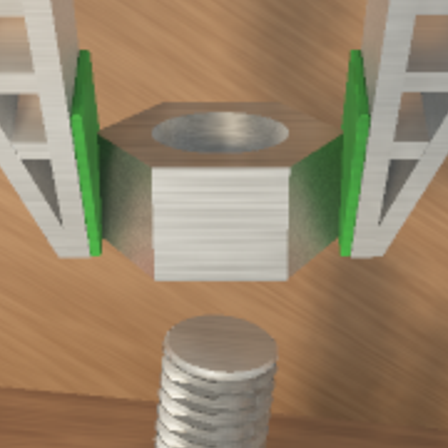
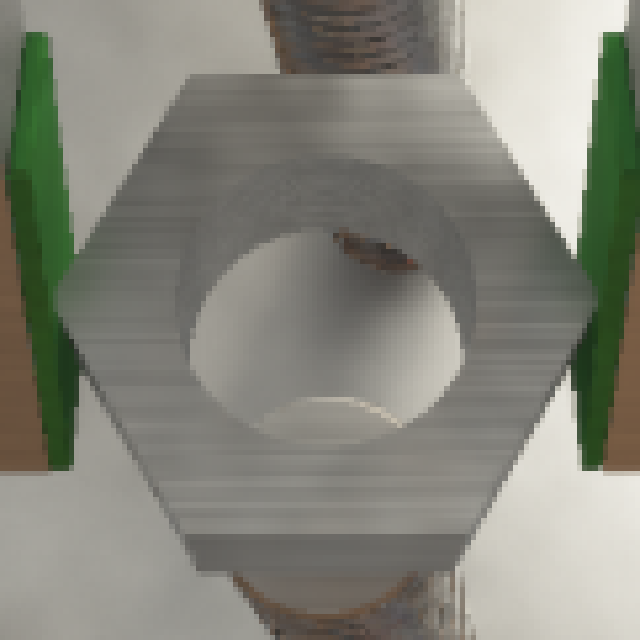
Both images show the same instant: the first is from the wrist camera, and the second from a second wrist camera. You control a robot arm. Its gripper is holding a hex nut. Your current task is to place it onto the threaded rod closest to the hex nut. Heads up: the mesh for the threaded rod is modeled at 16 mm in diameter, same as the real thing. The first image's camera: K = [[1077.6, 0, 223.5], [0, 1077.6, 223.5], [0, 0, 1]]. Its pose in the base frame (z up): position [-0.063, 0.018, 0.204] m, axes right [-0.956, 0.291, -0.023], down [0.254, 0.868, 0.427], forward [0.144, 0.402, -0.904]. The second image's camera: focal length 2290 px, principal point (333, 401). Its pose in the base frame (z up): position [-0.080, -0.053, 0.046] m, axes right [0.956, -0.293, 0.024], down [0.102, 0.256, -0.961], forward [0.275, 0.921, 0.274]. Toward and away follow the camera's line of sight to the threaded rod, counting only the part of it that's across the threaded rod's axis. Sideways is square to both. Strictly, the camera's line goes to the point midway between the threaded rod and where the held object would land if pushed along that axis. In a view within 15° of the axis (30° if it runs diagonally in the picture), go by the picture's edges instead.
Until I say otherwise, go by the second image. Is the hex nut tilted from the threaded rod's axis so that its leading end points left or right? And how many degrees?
4 degrees left

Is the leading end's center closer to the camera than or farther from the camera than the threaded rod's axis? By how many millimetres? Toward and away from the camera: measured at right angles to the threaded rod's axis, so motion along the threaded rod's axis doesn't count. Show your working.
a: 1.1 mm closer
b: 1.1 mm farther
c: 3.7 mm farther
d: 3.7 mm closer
The second image: leading end at (325, 360), threaded rod at (324, 505)
The first image: leading end at (220, 237), threaded rod at (221, 342)
Let g be the gap along the axis, d the offset away from the second image's camera, and s the offset to the right in the second image
s ≈ 3.4 mm
In the second image it looks 7.9 mm out along the axis: 0.25 g + 0.97 d - 0.04 s = 7.9
In the first image it looks 12.7 mm out along the axis: 0.85 g - 0.48 d - 0.21 s = 12.7
Solving: g = 17.9 mm, d = 3.7 mm
Final answer: c
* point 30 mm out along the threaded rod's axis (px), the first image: (245, 133)
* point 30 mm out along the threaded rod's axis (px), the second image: (268, 376)
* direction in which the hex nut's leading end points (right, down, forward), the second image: [0.00, 0.22, 0.97]
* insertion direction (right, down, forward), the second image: [0.10, 0.28, 0.96]
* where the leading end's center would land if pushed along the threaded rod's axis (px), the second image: (352, 438)
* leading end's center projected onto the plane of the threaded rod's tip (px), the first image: (207, 360)
